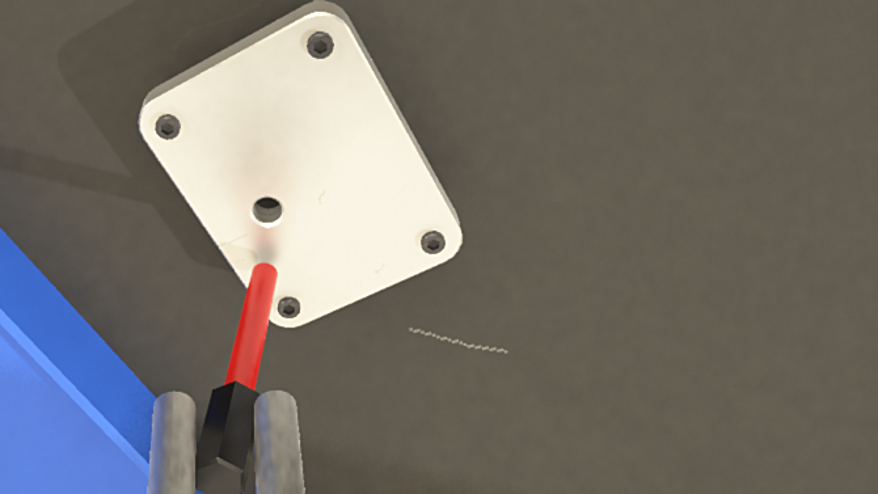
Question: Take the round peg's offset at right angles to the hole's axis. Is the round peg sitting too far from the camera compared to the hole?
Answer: Yes
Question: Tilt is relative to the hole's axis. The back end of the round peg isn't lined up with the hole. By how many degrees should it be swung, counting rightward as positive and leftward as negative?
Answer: +5°
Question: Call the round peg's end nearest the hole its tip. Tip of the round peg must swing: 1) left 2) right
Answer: 1
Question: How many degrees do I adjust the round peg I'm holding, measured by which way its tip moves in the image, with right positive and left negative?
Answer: -5°
